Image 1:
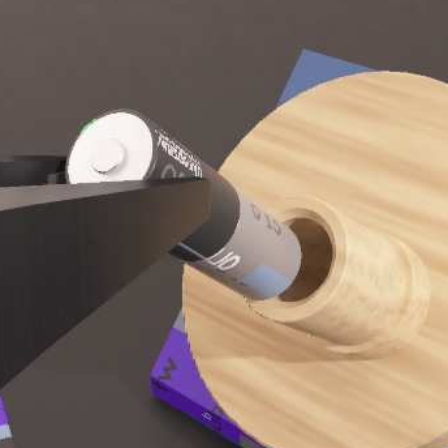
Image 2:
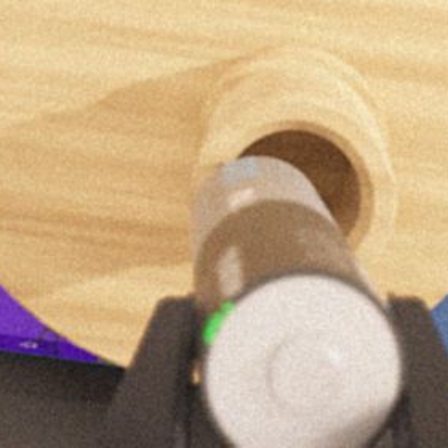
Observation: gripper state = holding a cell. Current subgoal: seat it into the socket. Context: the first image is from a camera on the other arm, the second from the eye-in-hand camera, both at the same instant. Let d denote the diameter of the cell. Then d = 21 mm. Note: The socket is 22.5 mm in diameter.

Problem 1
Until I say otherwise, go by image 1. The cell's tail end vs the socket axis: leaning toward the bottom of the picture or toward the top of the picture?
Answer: Up
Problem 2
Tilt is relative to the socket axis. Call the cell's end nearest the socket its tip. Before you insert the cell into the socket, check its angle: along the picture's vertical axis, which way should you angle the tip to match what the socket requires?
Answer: Up
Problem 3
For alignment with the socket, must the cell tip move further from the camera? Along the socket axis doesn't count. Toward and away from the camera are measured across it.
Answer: No
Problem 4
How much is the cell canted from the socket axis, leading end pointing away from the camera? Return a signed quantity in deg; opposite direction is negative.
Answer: 5
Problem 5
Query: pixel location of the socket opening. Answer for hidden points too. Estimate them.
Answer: (290, 257)
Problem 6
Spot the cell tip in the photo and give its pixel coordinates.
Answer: (264, 261)
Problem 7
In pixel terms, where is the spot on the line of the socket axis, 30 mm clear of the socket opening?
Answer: (224, 225)
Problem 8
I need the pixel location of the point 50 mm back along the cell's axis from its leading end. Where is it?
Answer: (163, 193)
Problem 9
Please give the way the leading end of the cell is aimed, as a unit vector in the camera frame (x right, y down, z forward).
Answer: [0.35, 0.34, 0.87]
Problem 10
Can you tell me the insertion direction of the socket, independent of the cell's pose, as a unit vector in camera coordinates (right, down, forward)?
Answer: [0.45, 0.29, 0.84]
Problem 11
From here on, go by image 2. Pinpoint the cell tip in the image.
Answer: (256, 221)
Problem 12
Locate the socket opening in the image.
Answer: (292, 200)
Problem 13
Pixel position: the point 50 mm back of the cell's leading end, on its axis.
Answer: (285, 314)
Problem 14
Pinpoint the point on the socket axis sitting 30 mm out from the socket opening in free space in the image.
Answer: (292, 259)
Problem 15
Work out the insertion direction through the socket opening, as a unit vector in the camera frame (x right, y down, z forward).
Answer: [0.00, -0.08, 1.00]
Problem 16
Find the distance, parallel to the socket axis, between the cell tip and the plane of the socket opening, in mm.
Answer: 2.2 mm
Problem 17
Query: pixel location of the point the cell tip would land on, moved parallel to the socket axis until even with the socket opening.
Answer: (256, 217)
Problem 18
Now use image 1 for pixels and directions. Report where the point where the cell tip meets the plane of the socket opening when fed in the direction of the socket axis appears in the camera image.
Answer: (269, 263)
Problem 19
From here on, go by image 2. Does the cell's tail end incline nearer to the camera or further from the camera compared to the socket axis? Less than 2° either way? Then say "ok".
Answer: Nearer
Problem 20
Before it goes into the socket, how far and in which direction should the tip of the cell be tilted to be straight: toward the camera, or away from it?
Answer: 4° toward the camera
